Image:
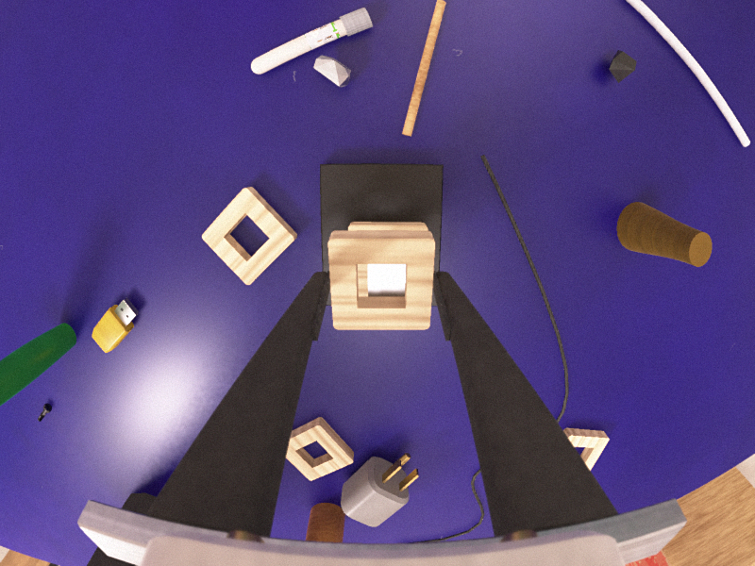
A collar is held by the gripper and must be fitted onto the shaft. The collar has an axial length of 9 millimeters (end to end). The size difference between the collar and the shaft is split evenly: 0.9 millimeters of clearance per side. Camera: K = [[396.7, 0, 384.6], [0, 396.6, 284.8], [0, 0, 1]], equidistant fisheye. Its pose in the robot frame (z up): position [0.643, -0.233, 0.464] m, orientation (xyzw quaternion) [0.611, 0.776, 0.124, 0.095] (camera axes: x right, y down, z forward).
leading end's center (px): [381, 276]
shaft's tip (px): [388, 284]
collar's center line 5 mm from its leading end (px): [381, 282]
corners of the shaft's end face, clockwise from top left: [368, 264], [409, 264], [408, 303], [368, 303]
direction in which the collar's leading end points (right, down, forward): [-0.01, -0.45, 0.89]
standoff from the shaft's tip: 4.1 mm
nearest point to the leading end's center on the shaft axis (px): [388, 287]
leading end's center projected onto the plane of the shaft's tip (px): [381, 272]

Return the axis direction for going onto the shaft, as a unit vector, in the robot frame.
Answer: [0.00, 0.00, -1.00]

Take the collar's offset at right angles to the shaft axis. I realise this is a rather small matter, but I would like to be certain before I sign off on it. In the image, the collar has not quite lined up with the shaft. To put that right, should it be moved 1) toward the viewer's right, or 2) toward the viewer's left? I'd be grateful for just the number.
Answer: 1

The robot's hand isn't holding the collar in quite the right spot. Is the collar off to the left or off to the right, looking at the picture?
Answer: It's off to the left.

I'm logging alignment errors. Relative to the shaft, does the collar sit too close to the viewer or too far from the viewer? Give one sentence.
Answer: It sits too close to the viewer.

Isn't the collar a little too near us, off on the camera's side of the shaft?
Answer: Yes

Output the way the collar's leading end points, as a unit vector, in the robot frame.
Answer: [-0.15, -0.04, -0.99]

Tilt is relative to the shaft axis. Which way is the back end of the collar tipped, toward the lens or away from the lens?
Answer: Away from the lens

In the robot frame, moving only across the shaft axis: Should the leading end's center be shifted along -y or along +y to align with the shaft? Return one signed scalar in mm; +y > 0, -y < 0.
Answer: 3.6

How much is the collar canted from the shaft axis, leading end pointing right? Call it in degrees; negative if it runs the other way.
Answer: 0

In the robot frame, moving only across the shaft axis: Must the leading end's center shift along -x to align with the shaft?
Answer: no
